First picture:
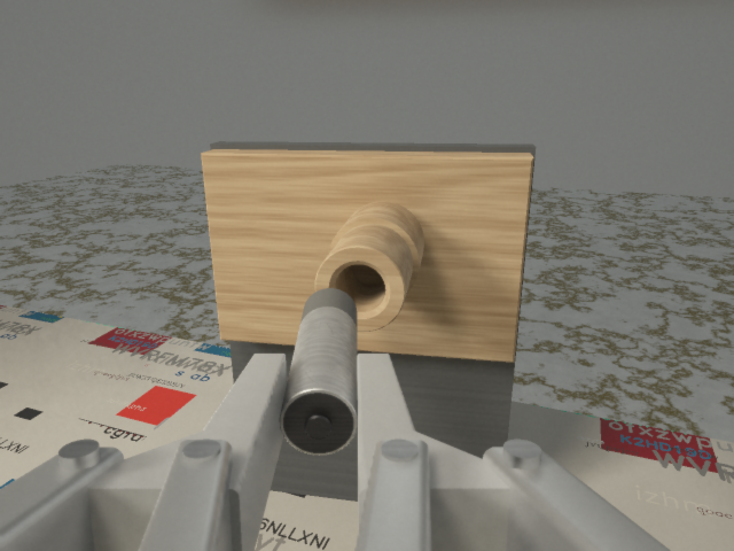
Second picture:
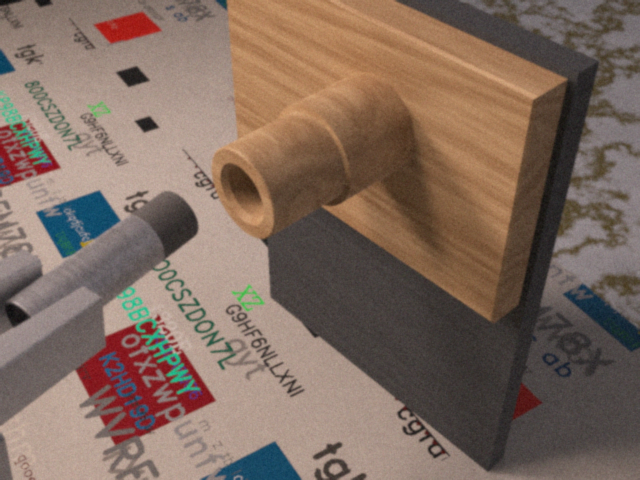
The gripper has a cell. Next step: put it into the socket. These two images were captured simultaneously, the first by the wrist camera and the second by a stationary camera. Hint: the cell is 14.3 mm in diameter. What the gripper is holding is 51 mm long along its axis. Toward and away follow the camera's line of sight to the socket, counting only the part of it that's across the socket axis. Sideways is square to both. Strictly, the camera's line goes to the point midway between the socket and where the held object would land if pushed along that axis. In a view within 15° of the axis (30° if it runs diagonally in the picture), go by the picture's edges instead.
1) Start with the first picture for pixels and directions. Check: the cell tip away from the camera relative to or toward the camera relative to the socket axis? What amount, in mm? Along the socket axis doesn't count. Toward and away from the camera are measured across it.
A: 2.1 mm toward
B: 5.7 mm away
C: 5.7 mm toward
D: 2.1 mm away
D
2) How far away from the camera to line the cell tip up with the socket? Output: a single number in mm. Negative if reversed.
-2.1
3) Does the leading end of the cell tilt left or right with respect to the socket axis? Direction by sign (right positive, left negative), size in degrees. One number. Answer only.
-9
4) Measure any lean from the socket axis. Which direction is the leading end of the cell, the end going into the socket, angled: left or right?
left
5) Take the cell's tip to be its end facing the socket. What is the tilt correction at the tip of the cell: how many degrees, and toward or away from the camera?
5° toward the camera
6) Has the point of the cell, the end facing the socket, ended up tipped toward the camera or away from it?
Away from it
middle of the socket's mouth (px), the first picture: [359, 290]
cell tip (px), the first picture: [330, 312]
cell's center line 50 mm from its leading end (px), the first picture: [318, 424]
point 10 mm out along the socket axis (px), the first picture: [352, 303]
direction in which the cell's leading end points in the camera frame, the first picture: [0.00, -0.34, 0.94]
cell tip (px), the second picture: [179, 213]
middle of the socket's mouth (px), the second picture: [241, 194]
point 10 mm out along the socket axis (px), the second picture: [211, 210]
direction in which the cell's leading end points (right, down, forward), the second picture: [0.60, -0.53, 0.60]
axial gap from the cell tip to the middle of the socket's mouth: 17.1 mm
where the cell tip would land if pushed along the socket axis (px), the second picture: [230, 186]
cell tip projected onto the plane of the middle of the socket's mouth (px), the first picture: [343, 289]
